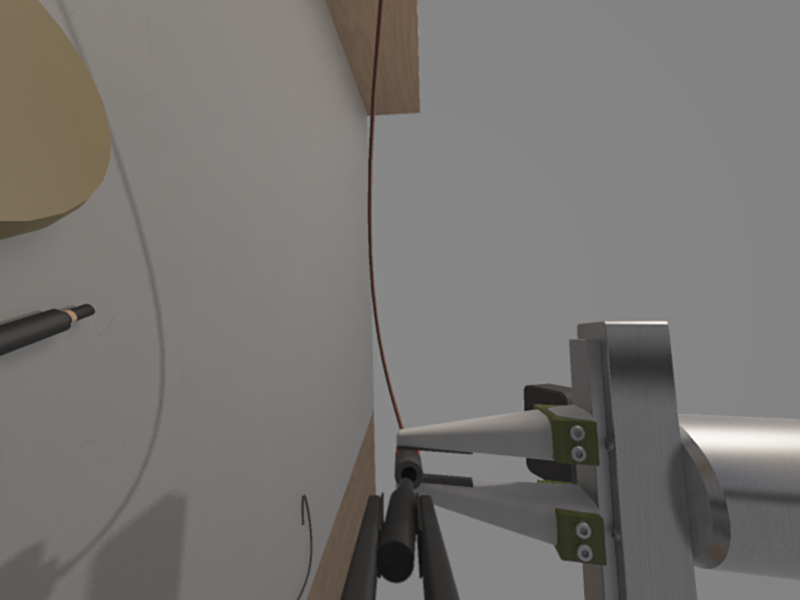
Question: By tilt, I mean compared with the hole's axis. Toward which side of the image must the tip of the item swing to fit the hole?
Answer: Left

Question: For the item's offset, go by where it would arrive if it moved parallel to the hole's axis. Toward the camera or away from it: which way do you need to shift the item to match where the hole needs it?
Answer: Toward

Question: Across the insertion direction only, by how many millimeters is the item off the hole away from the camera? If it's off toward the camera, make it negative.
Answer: +1.0 mm

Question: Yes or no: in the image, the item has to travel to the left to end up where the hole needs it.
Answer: No

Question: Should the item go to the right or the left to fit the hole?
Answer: It should go to the right.
